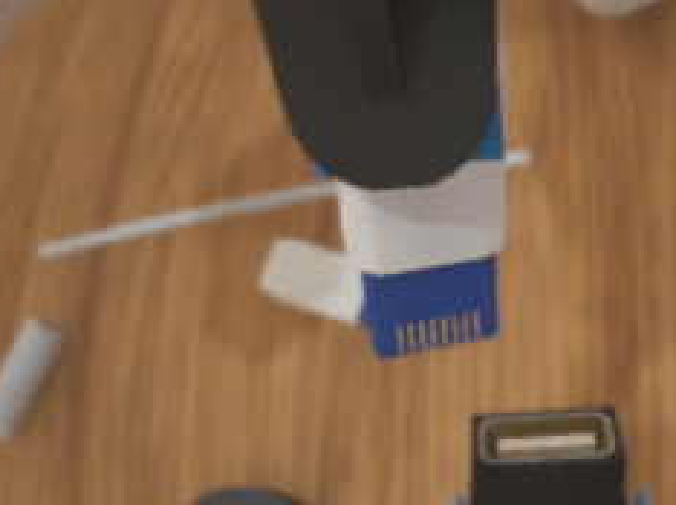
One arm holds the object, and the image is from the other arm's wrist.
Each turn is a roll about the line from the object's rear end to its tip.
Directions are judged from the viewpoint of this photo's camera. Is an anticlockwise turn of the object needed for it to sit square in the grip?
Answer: No
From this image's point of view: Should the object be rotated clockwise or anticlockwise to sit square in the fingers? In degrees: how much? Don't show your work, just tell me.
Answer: Clockwise, 18°
